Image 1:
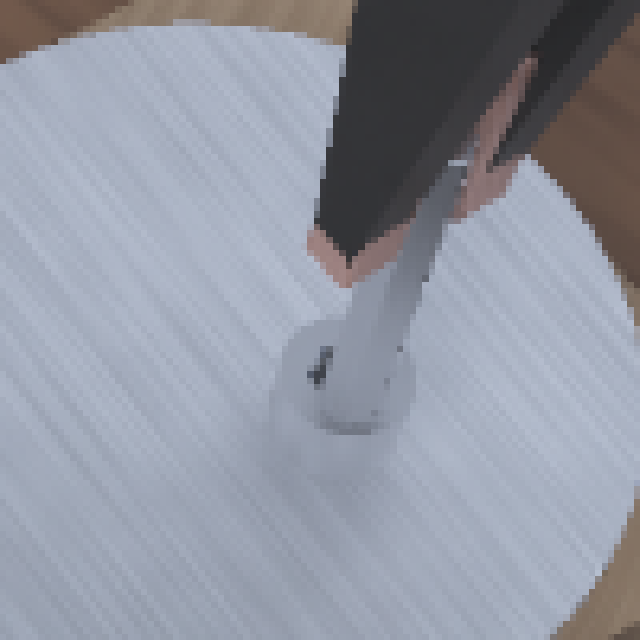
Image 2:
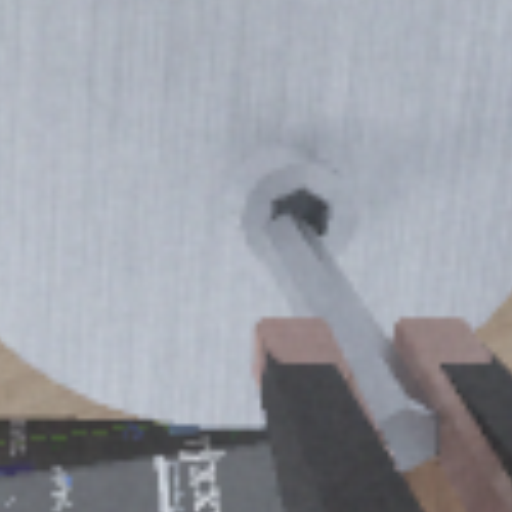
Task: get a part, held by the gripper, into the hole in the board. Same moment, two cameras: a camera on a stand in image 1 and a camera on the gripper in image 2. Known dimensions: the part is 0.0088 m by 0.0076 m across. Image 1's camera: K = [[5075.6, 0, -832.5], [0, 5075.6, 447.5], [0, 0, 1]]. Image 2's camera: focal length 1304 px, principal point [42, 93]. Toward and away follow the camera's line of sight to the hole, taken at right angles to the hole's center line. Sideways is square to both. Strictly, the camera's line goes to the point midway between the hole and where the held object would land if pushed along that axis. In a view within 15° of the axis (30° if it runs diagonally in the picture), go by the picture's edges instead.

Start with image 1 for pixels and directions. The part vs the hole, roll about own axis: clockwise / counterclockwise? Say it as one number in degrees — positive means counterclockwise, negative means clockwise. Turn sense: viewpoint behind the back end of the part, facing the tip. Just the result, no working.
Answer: 3
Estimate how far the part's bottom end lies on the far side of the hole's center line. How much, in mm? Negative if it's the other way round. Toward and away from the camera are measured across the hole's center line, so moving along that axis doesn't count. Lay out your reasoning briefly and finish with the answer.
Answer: Image 1: tip at [350, 400], hole at [347, 375]
Image 2: tip at [285, 238], hole at [299, 218]
Let g be the gap along the axis, d the offset away from image 1's camera, and s the offset to the right in image 1
s ≈ 1.3 mm
In image 1 it looks -2.9 mm out along the axis: 0.53 g + 0.85 d = -2.9
In image 2 it looks -3.5 mm across the axis (right is positive): 1.0 d + 0.01 s = -3.5
Solving: g = 0.2 mm, d = -3.5 mm
Answer: -3.5
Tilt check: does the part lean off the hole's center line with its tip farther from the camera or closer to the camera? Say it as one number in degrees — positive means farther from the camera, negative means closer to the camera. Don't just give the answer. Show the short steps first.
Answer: Tip at [350, 400]
30 mm back along its center line: [393, 279]
If it were straight, that would be at [393, 279]
The difference has a component of 0.0 px closer to the camera
At about 6.81 px/mm, that's 0.0 / 6.81 = 0.0 mm
Its back end leans asin(0.0 / 30) = 0° that way
Answer: 0
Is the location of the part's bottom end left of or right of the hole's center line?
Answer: Right
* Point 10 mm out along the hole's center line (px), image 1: [361, 336]
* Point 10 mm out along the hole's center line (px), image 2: [314, 241]
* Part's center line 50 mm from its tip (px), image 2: [374, 385]
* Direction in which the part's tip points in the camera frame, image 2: [-0.03, -0.23, 0.97]
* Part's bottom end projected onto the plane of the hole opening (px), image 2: [284, 238]
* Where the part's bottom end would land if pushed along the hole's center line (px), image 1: [350, 400]
